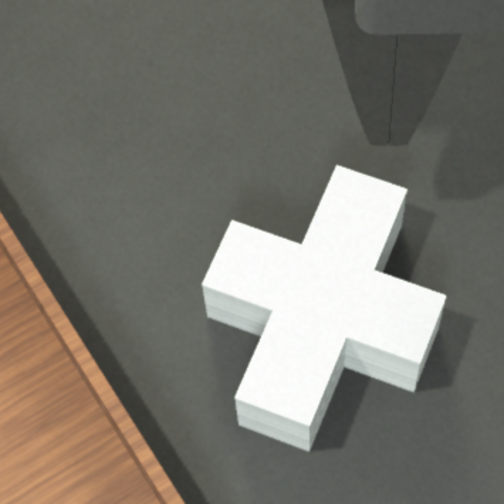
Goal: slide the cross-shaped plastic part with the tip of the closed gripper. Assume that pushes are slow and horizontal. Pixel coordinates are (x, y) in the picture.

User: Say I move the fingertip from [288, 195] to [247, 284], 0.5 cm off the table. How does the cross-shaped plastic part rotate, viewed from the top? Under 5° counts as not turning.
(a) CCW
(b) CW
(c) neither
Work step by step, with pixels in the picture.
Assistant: In the picture, it goes mostly down.
The center of mass is at [323, 306]. Projected to the push's height, it's at [322, 316].
The push's line passes left of the center of mass.
Pushing down, left of the center of mass, turns it counterclockwise.
Answer: a
